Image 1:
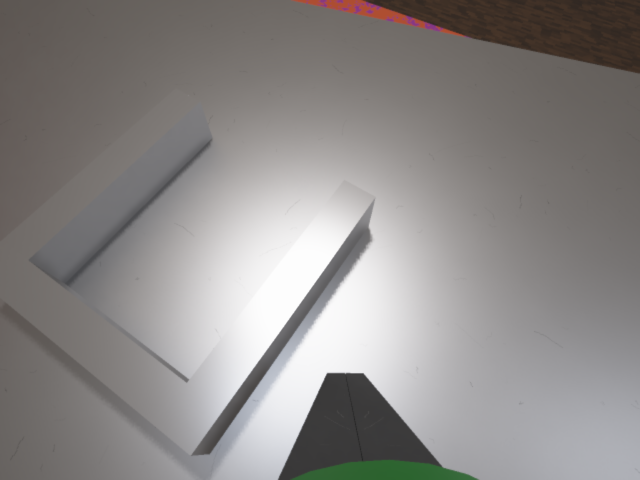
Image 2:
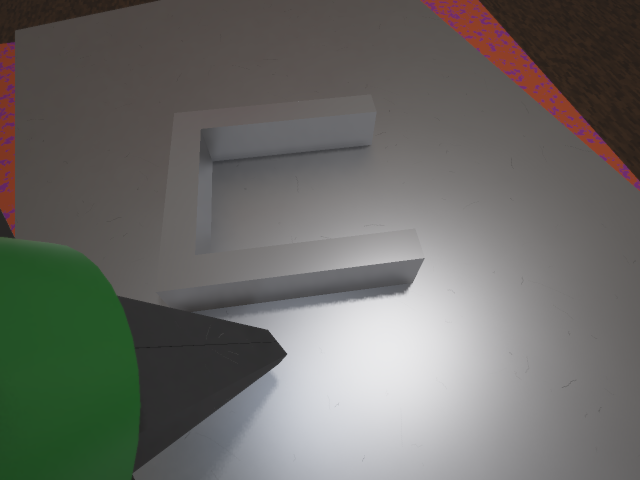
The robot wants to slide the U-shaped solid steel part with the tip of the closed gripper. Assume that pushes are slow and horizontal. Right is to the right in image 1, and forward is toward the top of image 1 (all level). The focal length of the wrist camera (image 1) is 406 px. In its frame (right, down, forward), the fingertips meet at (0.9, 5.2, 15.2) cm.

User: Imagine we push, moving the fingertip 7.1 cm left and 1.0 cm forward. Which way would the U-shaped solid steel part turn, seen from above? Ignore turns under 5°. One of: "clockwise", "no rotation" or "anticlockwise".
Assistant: clockwise
